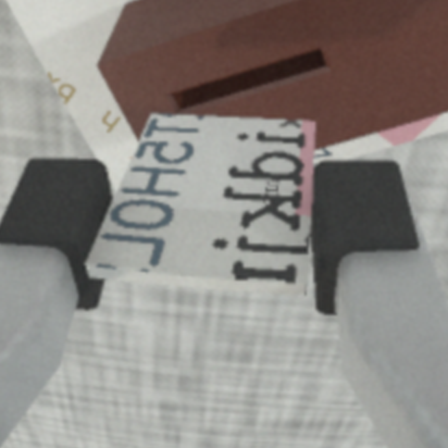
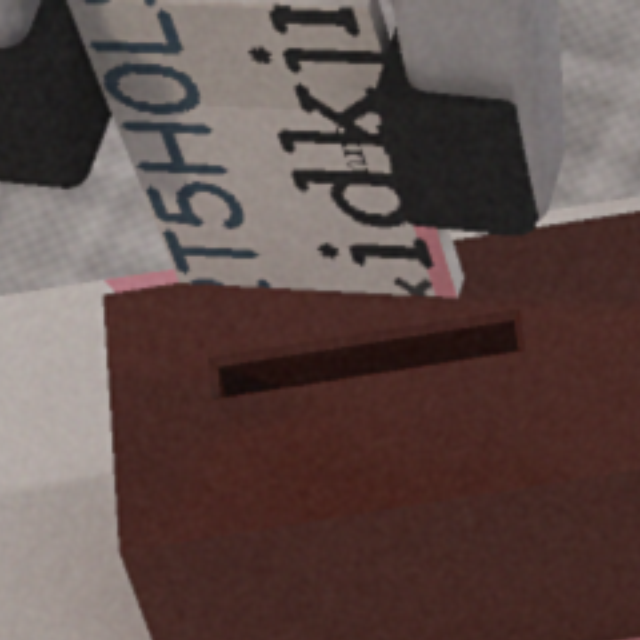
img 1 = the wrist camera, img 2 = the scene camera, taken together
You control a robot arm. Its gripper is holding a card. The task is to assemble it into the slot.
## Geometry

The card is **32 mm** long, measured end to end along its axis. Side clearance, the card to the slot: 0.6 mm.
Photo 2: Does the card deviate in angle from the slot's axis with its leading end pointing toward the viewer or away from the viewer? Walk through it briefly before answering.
Leading end at (321, 282)
30 mm back along its center line: (226, 14)
If it were straight, that would be at (254, 28)
The difference has a component of 21.3 px away from the viewer
At about 9.64 px/mm, that's 21.3 / 9.64 = 2.2 mm
Its tail end leans asin(2.2 / 30) = 4° that way, so its leading end points toward the viewer
Answer: toward

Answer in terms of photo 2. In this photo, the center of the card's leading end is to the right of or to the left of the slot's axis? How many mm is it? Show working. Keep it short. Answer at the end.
Leading end at (321, 282), slot at (366, 354)
Gap along the axis ≈ 10.2 mm
Pushed straight in, it lands at (341, 358)
Its miss has a component of 25.7 px to the left
Scale that way ≈ 11.95 px/mm
Offset = 25.7 / 11.95 = 2.2 mm
Answer: left, 2.2 mm

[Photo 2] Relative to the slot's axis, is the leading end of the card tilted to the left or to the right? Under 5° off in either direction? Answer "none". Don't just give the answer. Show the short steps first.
Leading end at (321, 282)
30 mm back along its center line: (226, 14)
If it were straight, that would be at (254, 28)
The difference has a component of 23.7 px to the left
At about 13.4 px/mm, that's 23.7 / 13.4 = 1.8 mm
Its tail end leans asin(1.8 / 30) = 3° that way, so its leading end points to the right
Answer: none

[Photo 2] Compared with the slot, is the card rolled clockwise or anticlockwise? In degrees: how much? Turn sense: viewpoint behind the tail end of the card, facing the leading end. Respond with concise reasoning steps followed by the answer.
Across its leading end, its midline runs from (183, 274) to (461, 289)
Matched to the slot, that would run from (177, 311) to (464, 252)
So it's rolled about 19° clockwise
Answer: clockwise, 19°
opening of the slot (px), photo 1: (247, 82)
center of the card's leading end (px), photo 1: (232, 123)
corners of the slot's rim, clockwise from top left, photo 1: (171, 96), (321, 50), (327, 68), (179, 112)
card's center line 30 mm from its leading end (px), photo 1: (196, 269)
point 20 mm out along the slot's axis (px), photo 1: (244, 160)
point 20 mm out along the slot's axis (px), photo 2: (327, 198)
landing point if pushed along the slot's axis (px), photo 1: (235, 86)

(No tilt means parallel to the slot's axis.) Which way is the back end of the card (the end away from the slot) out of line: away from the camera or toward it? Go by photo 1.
Toward it

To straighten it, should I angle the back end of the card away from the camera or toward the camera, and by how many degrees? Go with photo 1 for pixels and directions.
Away from the camera, 2 degrees

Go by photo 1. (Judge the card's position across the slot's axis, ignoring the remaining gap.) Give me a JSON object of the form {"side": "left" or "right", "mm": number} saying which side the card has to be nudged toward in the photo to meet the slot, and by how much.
{"side": "right", "mm": 1.9}

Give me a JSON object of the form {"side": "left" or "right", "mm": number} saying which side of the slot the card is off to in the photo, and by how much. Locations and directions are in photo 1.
{"side": "left", "mm": 1.9}
